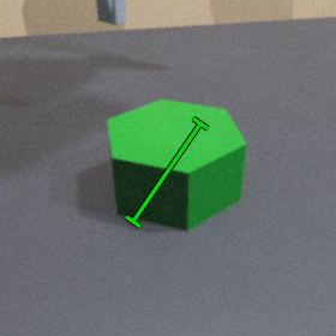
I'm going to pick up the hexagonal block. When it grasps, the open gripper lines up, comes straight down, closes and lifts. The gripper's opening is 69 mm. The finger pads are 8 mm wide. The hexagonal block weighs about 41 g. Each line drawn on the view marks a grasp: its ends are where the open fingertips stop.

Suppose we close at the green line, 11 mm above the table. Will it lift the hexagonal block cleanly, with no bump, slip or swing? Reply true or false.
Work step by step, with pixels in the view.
Open fingertips: (133, 221) and (200, 123)
Way in: clear.
The fingers overlap it by 14 mm from their tips.
Width at the pads: 45 mm
Once gripped, the pads press on it head-on.
Weight: about 41 g
Center of mass: (173, 159), 0 mm horizontally from the middle of where it's gripped
The pads can hold that.
Answer: true
